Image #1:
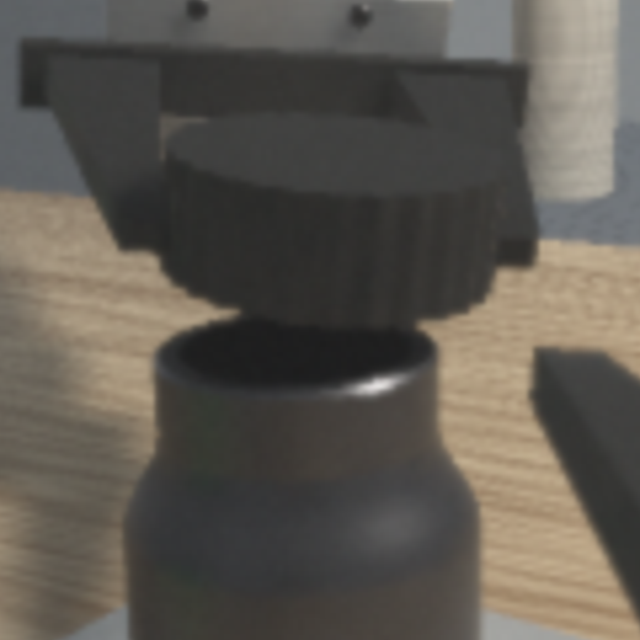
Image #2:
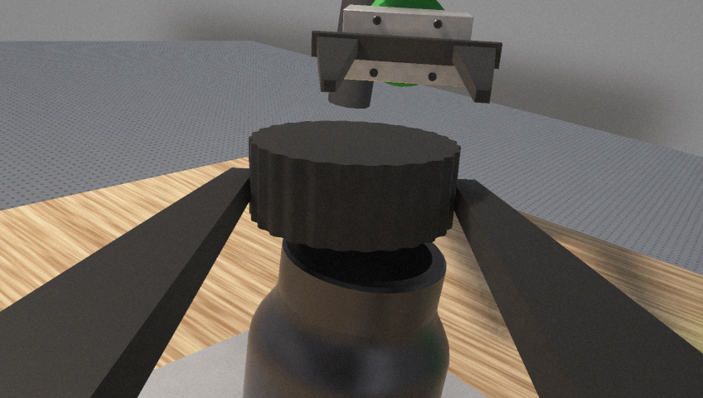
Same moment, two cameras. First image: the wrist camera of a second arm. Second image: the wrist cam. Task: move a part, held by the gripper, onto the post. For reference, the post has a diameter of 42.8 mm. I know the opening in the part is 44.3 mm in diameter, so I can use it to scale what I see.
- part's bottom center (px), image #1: (325, 271)
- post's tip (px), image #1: (295, 347)
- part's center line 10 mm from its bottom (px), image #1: (330, 206)
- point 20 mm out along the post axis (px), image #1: (291, 214)
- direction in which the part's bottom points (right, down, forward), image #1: [-0.06, 0.92, 0.38]
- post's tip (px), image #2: (365, 246)
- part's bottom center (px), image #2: (351, 212)
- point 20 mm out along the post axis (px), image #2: (377, 174)
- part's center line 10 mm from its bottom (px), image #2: (353, 173)
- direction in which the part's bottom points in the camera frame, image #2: [-0.05, 0.95, 0.30]
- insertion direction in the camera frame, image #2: [-0.14, 0.92, 0.36]
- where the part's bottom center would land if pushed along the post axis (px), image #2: (345, 249)
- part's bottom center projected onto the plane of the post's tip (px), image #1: (327, 338)

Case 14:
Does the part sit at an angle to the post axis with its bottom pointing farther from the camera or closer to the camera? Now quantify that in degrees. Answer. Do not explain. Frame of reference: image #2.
3 degrees closer

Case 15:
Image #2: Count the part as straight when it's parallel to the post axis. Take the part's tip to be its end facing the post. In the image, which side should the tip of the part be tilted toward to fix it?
Left

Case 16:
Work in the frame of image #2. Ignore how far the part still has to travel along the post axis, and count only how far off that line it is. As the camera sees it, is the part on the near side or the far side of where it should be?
the near side

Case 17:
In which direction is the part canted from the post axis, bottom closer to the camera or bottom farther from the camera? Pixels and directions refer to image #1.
farther

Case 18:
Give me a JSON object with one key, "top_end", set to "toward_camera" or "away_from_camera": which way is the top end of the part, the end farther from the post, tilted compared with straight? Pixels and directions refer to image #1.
{"top_end": "toward_camera"}
